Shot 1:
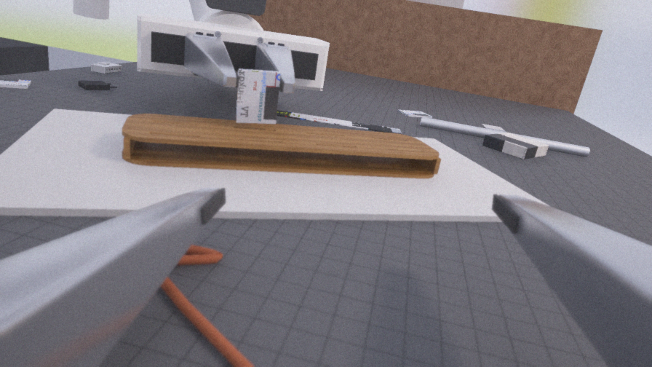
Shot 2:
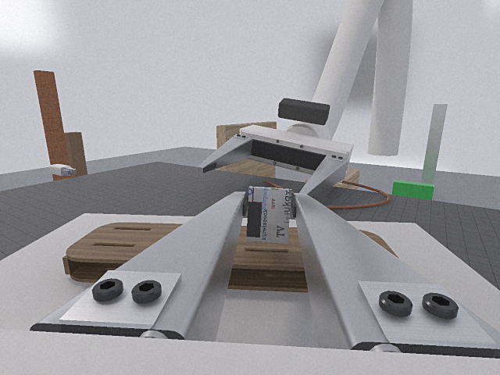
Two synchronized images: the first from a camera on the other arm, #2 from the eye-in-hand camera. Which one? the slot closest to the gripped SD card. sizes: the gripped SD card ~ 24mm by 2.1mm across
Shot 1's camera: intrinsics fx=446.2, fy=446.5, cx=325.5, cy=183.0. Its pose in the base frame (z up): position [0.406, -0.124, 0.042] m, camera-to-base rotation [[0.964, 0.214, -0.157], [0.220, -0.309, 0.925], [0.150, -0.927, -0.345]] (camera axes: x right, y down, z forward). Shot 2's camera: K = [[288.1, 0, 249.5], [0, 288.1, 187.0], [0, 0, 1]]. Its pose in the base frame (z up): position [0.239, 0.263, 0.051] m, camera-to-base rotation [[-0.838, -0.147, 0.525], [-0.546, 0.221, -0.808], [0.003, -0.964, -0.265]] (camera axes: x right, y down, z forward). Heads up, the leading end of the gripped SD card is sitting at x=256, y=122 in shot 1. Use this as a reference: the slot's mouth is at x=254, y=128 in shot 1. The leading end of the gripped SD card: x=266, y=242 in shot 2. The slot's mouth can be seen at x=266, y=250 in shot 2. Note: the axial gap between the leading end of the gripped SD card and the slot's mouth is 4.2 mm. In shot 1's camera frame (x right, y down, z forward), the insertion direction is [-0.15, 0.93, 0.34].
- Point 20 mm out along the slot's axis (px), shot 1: x=257, y=96
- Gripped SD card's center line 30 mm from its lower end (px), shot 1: x=259, y=74
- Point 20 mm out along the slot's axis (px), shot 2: x=267, y=217
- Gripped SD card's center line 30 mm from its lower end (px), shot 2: x=270, y=191
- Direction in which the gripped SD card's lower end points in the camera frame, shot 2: [-0.05, 0.99, 0.16]
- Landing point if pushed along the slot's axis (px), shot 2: x=266, y=248
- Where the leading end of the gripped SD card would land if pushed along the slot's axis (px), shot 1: x=255, y=129
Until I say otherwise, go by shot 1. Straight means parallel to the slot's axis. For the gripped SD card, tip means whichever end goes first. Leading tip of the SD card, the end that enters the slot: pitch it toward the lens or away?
Toward the lens
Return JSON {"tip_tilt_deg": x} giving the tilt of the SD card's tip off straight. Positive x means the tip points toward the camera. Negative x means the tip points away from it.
{"tip_tilt_deg": -7}
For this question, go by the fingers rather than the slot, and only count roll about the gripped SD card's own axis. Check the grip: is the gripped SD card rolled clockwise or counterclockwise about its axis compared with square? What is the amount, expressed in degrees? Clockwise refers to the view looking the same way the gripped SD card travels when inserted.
0°
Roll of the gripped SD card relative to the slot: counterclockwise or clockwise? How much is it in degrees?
0°
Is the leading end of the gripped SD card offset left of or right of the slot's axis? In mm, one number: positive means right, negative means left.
0.5
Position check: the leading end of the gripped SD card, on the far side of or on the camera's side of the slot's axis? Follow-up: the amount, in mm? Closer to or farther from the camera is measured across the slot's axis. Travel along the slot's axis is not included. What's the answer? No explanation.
Camera's side, 2.0 mm
